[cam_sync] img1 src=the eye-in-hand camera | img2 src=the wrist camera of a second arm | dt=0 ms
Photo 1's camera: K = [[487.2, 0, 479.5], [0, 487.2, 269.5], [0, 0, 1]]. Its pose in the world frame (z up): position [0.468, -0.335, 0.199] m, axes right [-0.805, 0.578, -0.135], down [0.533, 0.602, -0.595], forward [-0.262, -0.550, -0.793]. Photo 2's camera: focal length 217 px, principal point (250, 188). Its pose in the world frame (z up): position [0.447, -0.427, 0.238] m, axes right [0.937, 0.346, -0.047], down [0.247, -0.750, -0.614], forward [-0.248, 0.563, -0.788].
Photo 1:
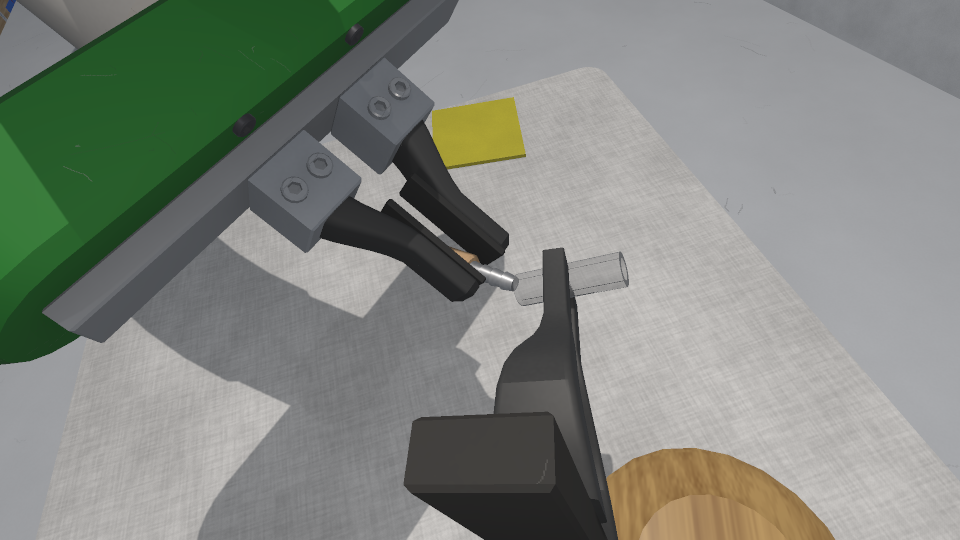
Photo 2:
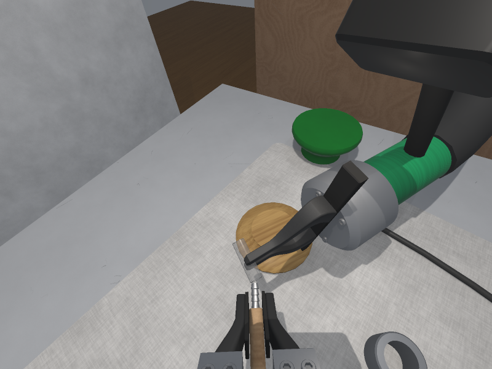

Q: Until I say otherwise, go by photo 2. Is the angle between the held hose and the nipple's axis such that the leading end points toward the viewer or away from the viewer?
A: away
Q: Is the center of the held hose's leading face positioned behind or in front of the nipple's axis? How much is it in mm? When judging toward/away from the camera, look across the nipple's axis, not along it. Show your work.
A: Photo 2: leading end at (256, 279), nipple at (254, 283)
Photo 1: leading end at (519, 290), nipple at (515, 284)
Let g be the gap along the axis, d the offset away from photo 2's camera, and s the offset to the right in photo 2
s ≈ 1.2 mm
In photo 2 it looks 1.9 mm out along the axis: 0.99 g - 0.12 d = 1.9
In photo 1 it looks 1.1 mm across the axis (down is positive): 0.5 d + 0.86 s = 1.1
Solving: g = 1.9 mm, d = 0.1 mm
=> 0.1 mm behind
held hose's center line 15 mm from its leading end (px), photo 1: (577, 278)
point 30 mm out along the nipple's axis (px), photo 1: (630, 324)
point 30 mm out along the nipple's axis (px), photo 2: (252, 235)
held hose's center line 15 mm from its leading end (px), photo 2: (245, 256)
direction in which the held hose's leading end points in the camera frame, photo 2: [0.45, 0.86, -0.25]
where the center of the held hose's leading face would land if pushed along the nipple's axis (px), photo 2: (256, 283)
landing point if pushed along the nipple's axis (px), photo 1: (512, 287)
